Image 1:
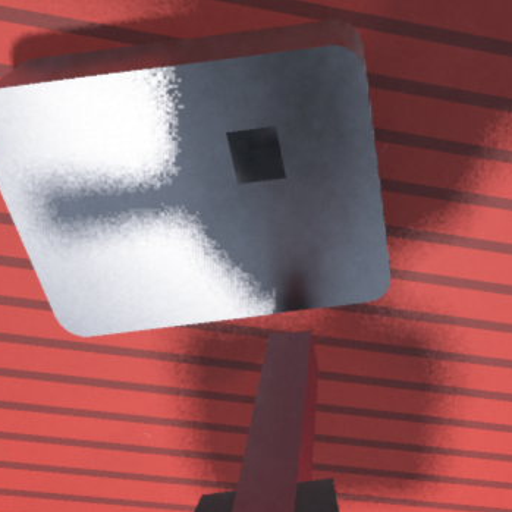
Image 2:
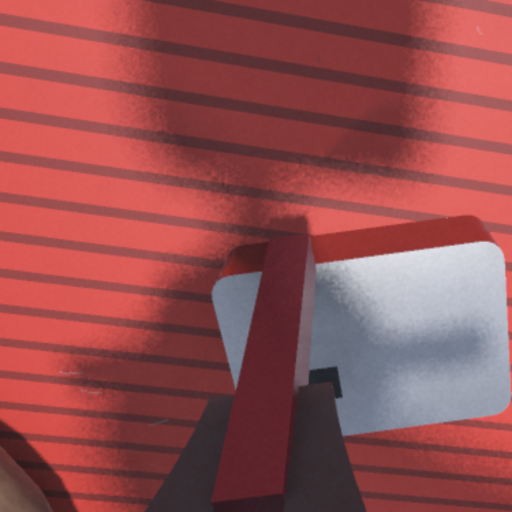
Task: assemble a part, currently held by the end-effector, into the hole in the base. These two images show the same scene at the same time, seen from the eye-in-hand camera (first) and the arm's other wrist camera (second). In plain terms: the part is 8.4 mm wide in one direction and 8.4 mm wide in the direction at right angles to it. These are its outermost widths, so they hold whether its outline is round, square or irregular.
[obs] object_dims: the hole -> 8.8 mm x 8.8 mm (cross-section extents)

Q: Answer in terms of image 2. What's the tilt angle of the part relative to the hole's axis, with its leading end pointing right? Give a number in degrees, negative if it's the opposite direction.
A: -1
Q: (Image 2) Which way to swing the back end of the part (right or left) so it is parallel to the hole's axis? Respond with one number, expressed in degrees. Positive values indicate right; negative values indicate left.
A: -1
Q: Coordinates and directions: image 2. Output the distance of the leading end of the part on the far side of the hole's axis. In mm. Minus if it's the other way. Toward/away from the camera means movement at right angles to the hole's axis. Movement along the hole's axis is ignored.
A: -33.8
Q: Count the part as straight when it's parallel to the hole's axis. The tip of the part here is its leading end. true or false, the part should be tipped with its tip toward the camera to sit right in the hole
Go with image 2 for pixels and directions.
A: false
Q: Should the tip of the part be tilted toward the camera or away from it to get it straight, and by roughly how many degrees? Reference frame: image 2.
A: Away from the camera, 6°
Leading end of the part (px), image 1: [293, 352]
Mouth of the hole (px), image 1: [256, 155]
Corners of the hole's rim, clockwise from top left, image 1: [225, 132], [275, 126], [286, 178], [238, 184]
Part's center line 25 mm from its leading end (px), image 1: [286, 411]
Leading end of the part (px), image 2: [293, 254]
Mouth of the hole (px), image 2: [322, 384]
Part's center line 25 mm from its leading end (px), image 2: [285, 308]
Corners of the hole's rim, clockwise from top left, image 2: [301, 371], [337, 366], [342, 397], [307, 402]
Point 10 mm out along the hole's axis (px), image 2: [321, 404]
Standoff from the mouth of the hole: 7.7 mm
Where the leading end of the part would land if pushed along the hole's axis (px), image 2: [295, 244]
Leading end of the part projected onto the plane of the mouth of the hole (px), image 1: [295, 333]
